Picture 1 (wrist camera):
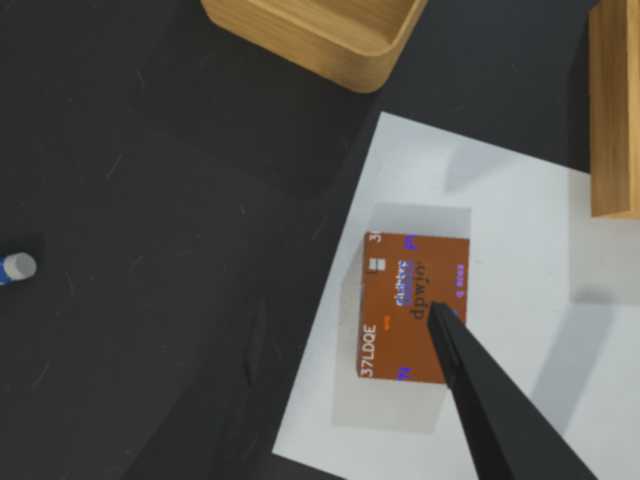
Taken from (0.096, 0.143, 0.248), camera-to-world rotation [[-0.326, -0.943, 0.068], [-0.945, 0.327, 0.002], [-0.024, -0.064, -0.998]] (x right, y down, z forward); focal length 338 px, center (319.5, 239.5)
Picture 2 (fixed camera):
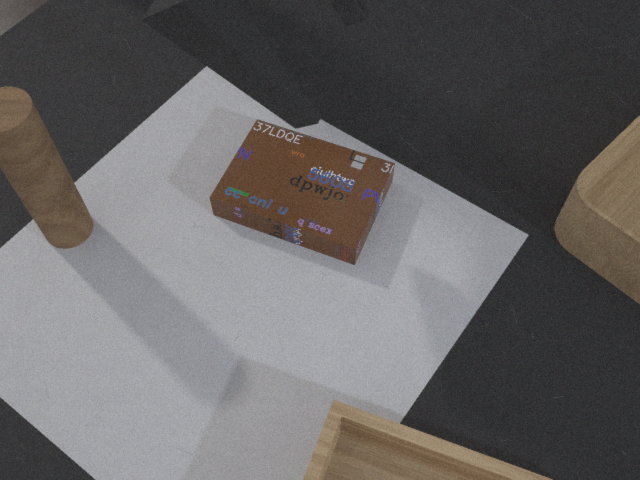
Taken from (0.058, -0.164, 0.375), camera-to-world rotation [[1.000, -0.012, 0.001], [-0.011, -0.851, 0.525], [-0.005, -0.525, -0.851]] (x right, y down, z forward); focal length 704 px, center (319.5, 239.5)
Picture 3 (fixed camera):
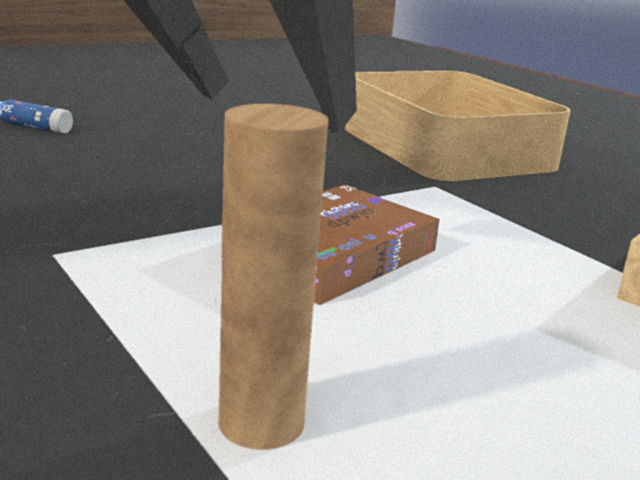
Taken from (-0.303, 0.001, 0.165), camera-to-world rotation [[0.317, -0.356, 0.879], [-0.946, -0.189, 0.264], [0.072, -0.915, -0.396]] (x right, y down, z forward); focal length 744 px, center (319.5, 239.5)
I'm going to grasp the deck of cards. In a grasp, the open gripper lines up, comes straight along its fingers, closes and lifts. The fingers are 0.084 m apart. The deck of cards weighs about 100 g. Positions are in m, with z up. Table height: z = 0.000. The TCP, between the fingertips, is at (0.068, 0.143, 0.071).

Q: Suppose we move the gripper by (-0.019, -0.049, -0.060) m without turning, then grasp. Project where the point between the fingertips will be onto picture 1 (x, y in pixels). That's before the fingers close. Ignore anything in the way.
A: (418, 301)

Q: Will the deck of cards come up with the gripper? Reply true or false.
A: true

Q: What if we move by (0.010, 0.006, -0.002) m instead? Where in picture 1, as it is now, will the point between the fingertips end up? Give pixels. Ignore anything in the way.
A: (329, 295)

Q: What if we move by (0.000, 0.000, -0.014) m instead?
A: (345, 307)

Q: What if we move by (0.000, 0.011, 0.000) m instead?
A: (326, 318)

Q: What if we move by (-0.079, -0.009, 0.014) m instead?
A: (422, 472)

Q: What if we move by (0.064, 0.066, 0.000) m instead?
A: (188, 236)

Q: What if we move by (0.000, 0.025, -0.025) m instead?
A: (304, 318)
